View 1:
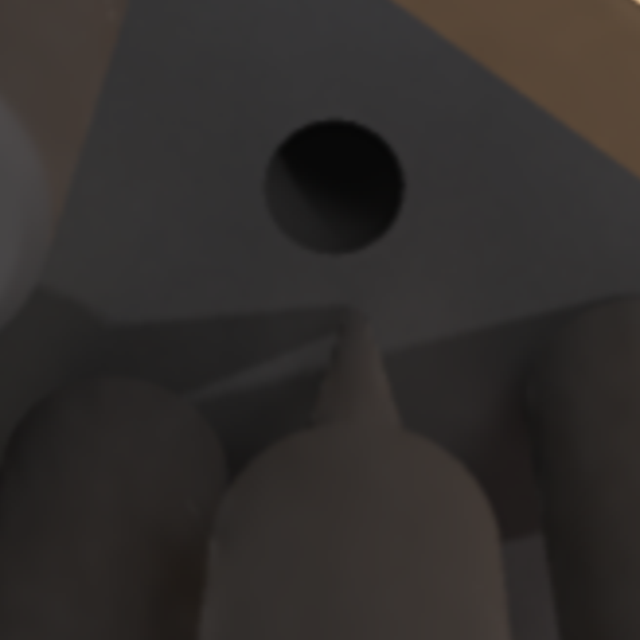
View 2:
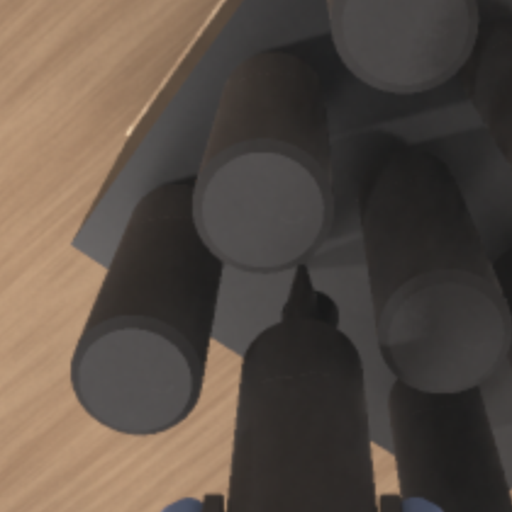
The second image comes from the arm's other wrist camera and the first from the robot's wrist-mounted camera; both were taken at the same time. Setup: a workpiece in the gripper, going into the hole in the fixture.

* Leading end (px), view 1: (355, 321)
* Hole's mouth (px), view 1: (334, 187)
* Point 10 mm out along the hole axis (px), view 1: (333, 243)
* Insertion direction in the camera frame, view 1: [0.00, -0.36, 0.93]
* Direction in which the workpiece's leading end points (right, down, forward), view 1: [0.00, -0.36, 0.93]
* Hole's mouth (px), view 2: (310, 316)
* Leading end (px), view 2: (301, 269)
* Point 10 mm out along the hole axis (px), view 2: (310, 347)
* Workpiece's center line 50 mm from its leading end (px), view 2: (301, 458)
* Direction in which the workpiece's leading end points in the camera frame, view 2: [0.00, -0.37, 0.93]
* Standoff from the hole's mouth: 1.3 mm
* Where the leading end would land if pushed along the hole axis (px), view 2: (301, 265)
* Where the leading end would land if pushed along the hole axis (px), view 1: (355, 313)
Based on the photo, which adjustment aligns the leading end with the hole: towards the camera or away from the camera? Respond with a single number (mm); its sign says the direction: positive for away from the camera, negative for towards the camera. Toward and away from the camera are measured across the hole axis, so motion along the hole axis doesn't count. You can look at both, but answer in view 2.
7.3
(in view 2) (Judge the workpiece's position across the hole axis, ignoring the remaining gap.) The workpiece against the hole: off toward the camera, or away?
toward the camera
